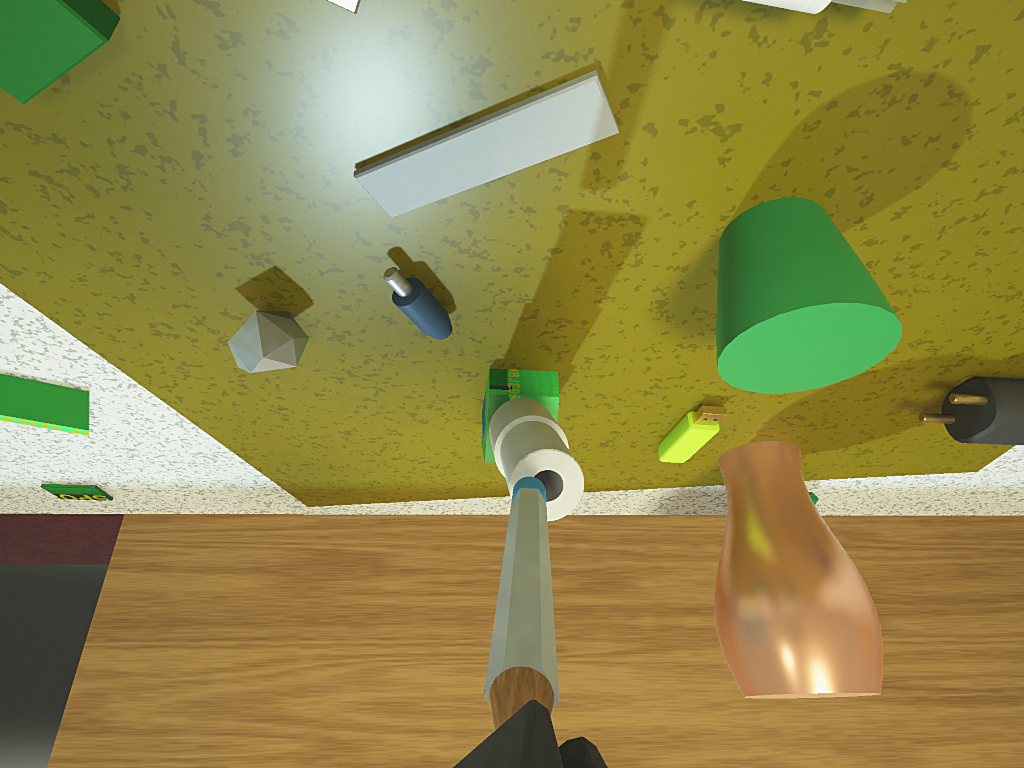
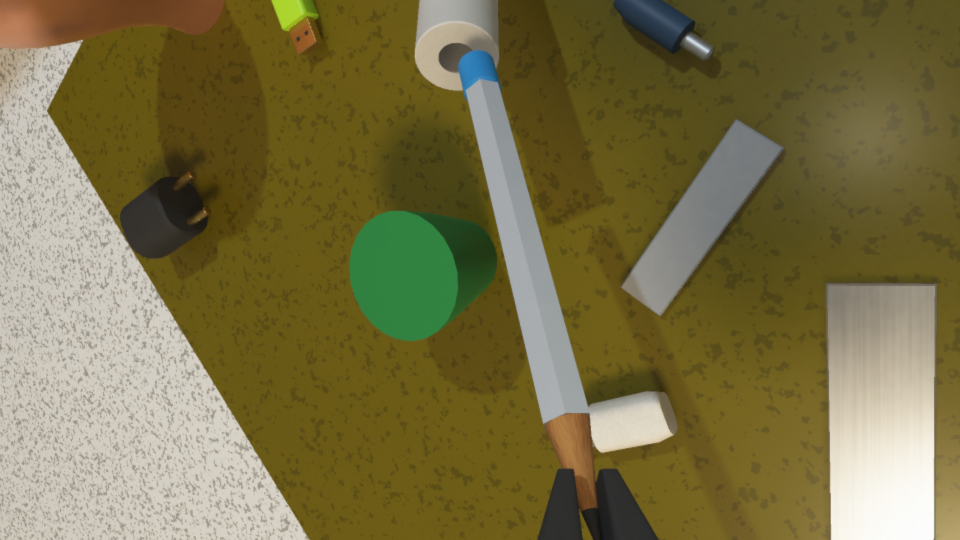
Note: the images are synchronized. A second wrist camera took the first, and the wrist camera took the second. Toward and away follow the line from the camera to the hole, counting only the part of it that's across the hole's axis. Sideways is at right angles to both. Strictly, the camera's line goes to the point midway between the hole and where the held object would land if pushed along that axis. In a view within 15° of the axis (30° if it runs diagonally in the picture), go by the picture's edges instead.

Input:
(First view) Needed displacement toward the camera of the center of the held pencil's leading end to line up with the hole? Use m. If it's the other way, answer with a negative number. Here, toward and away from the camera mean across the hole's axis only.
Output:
-0.003
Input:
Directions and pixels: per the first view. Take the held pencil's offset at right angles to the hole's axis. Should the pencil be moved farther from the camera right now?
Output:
Yes
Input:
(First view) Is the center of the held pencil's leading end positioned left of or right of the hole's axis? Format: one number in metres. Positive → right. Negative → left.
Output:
-0.006
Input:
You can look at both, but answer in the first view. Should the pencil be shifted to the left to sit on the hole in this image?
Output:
No
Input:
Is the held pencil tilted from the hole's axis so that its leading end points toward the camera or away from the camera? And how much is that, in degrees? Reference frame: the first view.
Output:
Away, 8°
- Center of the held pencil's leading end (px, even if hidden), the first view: [529, 491]
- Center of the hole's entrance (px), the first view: [547, 485]
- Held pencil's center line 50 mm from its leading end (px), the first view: [527, 549]
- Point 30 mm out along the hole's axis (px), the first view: [564, 524]
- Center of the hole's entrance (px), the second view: [456, 58]
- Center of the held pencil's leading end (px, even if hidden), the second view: [475, 63]
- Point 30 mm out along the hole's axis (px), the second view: [454, 133]
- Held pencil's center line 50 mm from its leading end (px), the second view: [510, 198]
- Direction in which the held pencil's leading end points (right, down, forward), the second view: [-0.16, -0.80, 0.58]
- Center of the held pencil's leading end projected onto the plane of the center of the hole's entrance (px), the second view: [475, 47]
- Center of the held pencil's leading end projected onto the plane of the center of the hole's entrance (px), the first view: [526, 484]
